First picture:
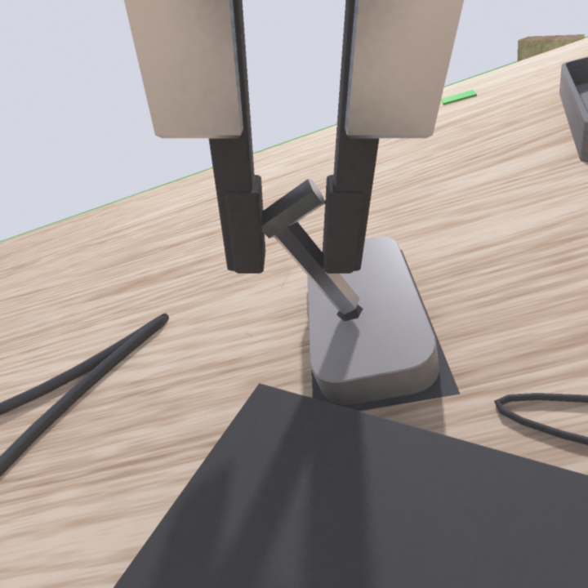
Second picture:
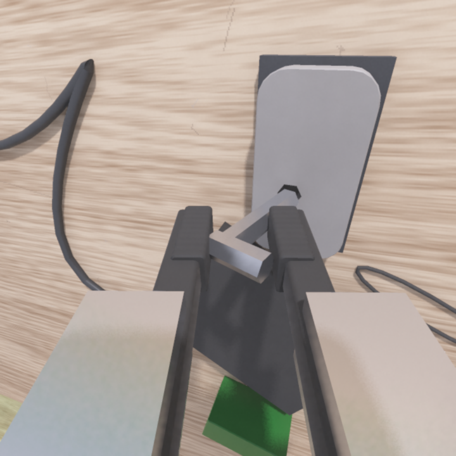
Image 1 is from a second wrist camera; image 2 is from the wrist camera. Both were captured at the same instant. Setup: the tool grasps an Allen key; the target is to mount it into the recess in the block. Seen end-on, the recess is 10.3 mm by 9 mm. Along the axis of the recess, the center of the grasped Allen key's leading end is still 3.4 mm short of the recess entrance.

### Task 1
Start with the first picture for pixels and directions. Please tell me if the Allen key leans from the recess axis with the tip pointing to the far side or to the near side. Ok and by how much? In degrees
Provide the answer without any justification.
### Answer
near side, 2°
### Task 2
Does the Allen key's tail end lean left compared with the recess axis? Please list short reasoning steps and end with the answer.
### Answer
Tip at x=349, y=305
30 mm back along its center line: x=302, y=248
If it were straight, that would be at x=329, y=237
The difference has a component of 29.6 px left
At about 3.09 px/mm, that's 29.6 / 3.09 = 9.6 mm
Its tail end leans asin(9.6 / 30) = 19° that way, so its tip points right
Final answer: yes
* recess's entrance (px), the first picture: x=349, y=311
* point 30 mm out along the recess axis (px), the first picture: x=330, y=246
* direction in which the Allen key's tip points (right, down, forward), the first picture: [0.60, 0.63, 0.50]
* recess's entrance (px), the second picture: x=289, y=194
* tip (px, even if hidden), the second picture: x=289, y=199
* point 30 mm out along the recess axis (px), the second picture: x=275, y=232
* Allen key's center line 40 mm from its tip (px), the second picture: x=230, y=243
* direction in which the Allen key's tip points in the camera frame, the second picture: [0.61, -0.43, 0.67]
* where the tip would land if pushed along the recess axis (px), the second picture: x=290, y=195
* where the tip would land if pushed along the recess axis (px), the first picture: x=351, y=311
